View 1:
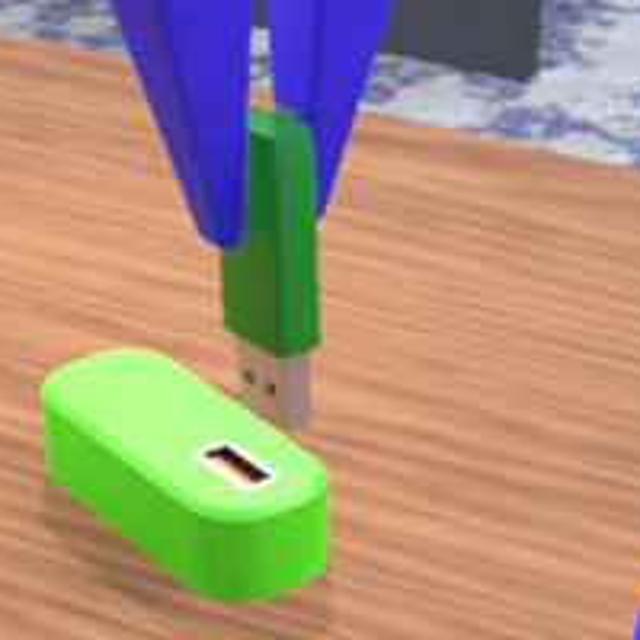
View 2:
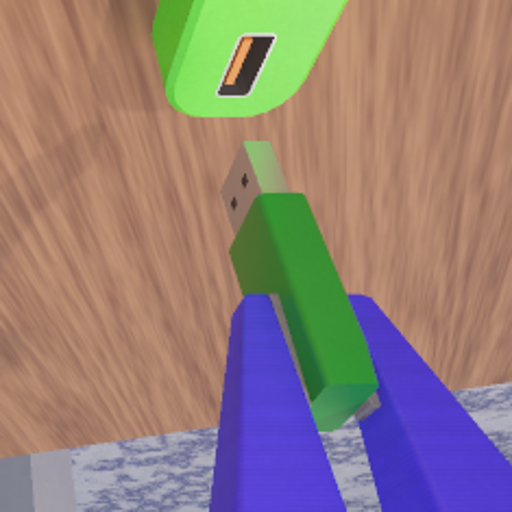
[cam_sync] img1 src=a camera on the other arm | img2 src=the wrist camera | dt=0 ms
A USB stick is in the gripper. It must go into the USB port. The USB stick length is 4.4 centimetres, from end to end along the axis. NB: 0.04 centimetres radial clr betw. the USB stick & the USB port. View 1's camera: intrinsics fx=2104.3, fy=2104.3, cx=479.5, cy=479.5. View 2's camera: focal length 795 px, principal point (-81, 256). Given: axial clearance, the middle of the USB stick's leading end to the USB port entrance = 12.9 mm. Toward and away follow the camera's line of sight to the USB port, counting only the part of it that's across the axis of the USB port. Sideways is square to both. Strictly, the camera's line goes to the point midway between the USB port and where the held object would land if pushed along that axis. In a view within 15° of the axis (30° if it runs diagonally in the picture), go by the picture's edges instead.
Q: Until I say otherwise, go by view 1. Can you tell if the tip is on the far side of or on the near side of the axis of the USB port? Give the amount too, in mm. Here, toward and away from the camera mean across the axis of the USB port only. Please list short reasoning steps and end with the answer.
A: View 1: tip at (275, 415), USB port at (236, 465)
View 2: tip at (244, 166), USB port at (244, 66)
Let g be the gap along the axis, d the offset away from view 1's camera, and s the offset to the right in view 1
s ≈ 5.7 mm
In view 1 it looks 7.0 mm out along the axis: 0.86 g + 0.51 d - 0.01 s = 7.0
In view 2 it looks -4.8 mm across the axis (right is positive): 0.91 d + 0.41 s = -4.8
Solving: g = 12.9 mm, d = -7.8 mm
So: 7.8 mm to the near side
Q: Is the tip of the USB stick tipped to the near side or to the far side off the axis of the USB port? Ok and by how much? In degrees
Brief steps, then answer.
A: Tip at (275, 415)
30 mm back along its center line: (266, 217)
If it were straight, that would be at (272, 221)
The difference has a component of 5.3 px to the far side
At about 3.05 px/mm, that's 5.3 / 3.05 = 1.7 mm
Its back end leans asin(1.7 / 30) = 3° that way, so its tip points to the near side
So: 3° to the near side
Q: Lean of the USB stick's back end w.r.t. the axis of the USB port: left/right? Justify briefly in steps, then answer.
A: Tip at (275, 415)
30 mm back along its center line: (266, 217)
If it were straight, that would be at (272, 221)
The difference has a component of 5.9 px left
At about 7.42 px/mm, that's 5.9 / 7.42 = 0.8 mm
Its back end leans asin(0.8 / 30) = 2° that way, so its tip points right
So: left
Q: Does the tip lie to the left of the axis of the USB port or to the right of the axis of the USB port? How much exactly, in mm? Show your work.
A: Tip at (275, 415), USB port at (236, 465)
Gap along the axis ≈ 12.9 mm
Pushed straight in, it lands at (276, 492)
Its miss has a component of 38.9 px right
Scale that way ≈ 6.84 px/mm
Offset = 38.9 / 6.84 = 5.7 mm
So: 5.7 mm right
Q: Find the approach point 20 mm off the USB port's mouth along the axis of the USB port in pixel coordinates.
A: (233, 345)
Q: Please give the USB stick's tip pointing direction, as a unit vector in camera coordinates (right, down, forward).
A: [-0.01, 0.88, 0.47]
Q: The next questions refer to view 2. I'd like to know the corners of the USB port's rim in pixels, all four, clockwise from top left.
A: (241, 35), (275, 35), (247, 95), (216, 95)
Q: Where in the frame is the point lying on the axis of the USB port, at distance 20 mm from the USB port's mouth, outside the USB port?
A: (276, 160)
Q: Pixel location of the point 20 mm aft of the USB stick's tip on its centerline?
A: (279, 264)
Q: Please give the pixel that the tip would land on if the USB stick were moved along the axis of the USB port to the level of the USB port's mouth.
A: (226, 109)
